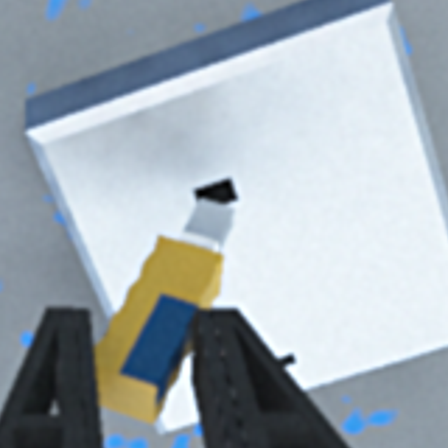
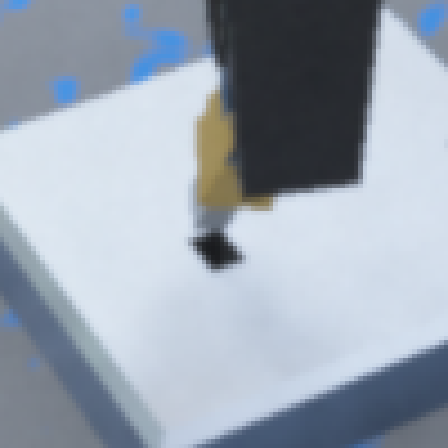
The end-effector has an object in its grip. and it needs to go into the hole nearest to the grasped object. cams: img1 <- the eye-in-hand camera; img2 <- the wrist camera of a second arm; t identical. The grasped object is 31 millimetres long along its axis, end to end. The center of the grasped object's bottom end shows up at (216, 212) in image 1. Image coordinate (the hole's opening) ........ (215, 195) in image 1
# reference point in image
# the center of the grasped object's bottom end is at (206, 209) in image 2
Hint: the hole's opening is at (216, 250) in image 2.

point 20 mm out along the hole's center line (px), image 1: (239, 282)
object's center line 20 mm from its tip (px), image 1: (159, 322)
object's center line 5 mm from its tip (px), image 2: (219, 187)
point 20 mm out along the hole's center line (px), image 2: (215, 82)
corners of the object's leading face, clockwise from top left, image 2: (189, 186), (221, 187), (223, 233), (191, 231)
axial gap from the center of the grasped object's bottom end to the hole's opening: 5.9 mm
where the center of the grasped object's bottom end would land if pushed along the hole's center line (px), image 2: (207, 256)
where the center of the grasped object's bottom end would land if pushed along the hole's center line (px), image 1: (210, 188)
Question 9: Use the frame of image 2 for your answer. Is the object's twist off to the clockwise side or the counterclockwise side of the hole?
clockwise
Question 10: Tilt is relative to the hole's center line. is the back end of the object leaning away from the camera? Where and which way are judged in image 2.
no
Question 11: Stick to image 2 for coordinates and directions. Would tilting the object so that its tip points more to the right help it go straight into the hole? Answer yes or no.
yes
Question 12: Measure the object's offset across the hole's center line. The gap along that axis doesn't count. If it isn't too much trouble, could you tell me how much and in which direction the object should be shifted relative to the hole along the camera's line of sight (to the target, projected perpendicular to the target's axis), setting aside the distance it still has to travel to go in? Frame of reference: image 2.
0.8 mm away from the camera
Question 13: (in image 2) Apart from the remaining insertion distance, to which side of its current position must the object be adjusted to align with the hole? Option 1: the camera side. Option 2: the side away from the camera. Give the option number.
2
